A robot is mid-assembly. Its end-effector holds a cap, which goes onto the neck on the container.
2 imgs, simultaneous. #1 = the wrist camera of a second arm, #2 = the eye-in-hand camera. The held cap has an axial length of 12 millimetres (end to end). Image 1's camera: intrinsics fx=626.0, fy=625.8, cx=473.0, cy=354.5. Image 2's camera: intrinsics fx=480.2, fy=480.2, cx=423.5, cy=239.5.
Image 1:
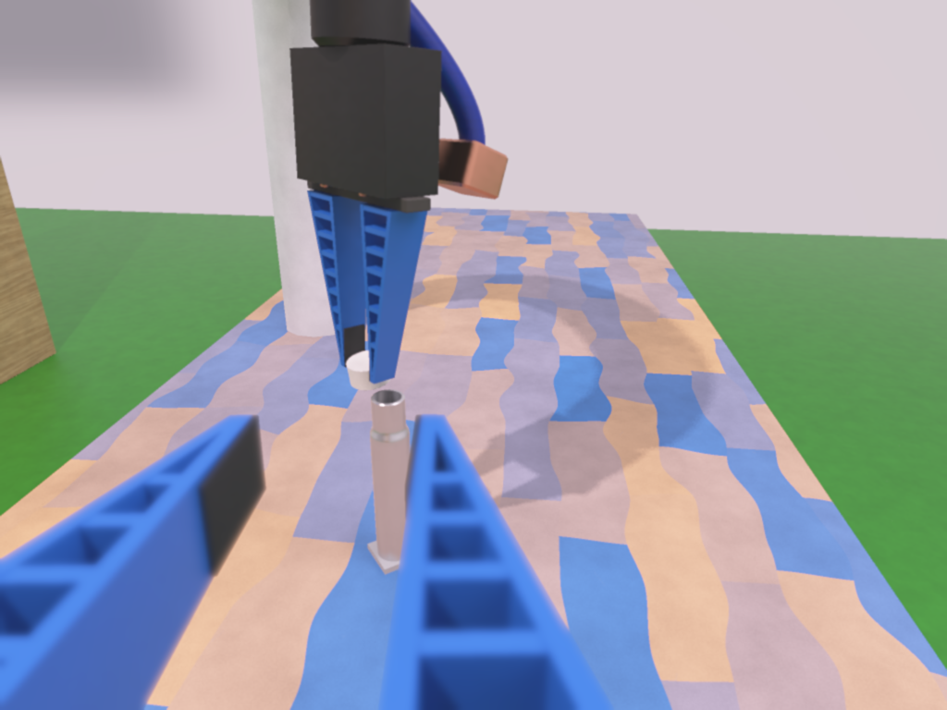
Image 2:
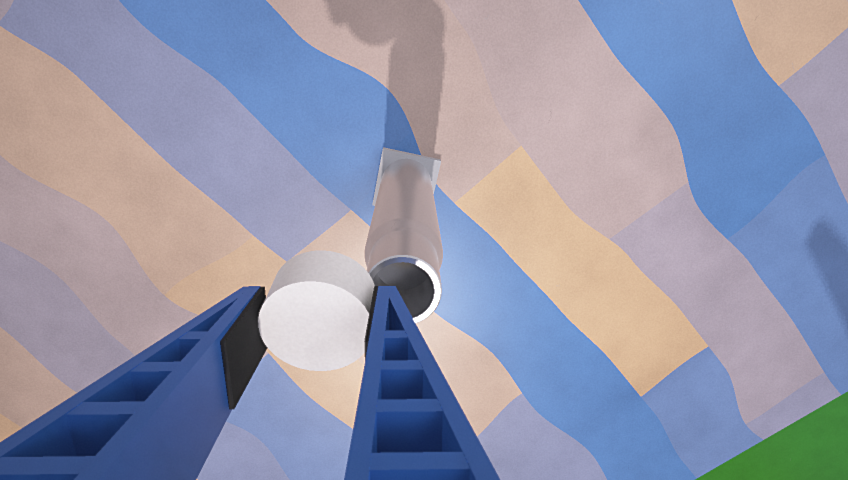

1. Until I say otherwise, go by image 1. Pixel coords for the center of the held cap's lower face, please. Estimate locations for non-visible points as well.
(371, 379)
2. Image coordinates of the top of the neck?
(387, 396)
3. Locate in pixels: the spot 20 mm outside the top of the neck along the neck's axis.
(386, 363)
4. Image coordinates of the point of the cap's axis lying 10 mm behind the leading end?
(368, 364)
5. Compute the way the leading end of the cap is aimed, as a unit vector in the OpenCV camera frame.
[0.09, 0.87, 0.49]
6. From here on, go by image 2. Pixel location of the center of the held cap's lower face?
(325, 293)
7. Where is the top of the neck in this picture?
(402, 291)
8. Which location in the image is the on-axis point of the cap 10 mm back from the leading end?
(317, 321)
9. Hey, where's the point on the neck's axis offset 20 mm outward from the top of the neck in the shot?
(401, 338)
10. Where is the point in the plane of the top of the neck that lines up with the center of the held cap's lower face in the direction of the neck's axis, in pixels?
(327, 286)
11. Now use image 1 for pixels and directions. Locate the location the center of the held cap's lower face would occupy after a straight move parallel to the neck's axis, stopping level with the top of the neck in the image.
(371, 385)
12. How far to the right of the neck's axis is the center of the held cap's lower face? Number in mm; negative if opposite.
-8.6
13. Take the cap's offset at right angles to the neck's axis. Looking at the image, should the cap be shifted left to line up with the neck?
No
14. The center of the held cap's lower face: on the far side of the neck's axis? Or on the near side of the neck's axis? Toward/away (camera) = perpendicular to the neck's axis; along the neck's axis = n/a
far side
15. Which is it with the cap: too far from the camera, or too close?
Too far from the camera, 15.3 mm.
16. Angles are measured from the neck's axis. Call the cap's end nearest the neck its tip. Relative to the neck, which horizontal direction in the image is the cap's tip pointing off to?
Right
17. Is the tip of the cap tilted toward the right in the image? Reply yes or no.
yes
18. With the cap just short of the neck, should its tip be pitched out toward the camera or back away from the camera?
Out toward the camera
